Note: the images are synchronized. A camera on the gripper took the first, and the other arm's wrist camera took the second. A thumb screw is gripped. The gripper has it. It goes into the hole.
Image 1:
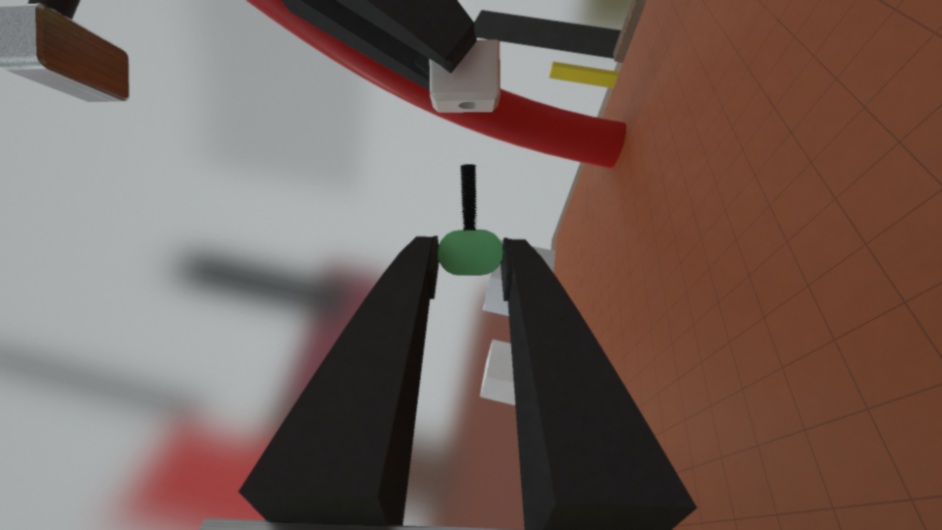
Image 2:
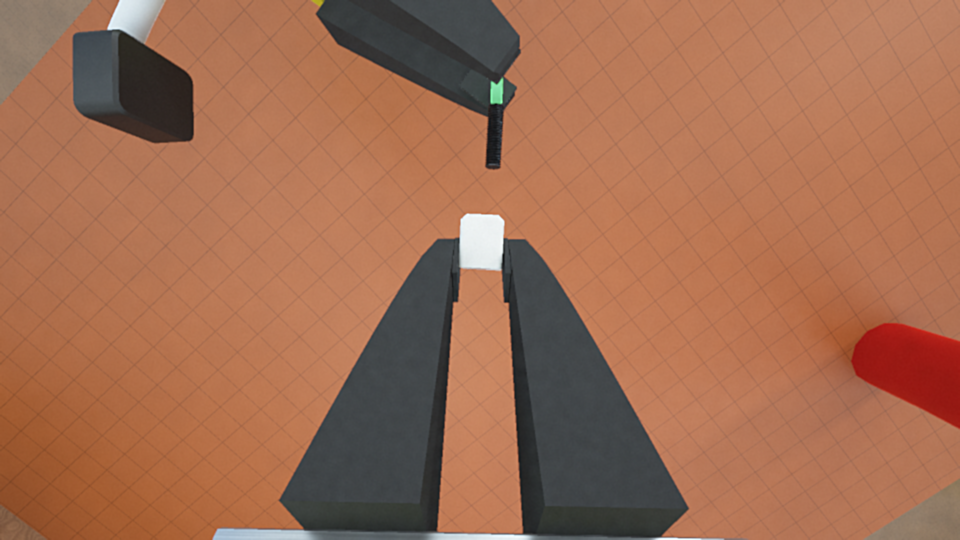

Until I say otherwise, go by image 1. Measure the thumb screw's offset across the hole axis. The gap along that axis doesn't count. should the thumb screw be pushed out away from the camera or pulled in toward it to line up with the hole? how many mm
pulled in toward the camera, 4.1 mm
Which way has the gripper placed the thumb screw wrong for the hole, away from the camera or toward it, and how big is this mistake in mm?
Away from the camera, 4.1 mm.
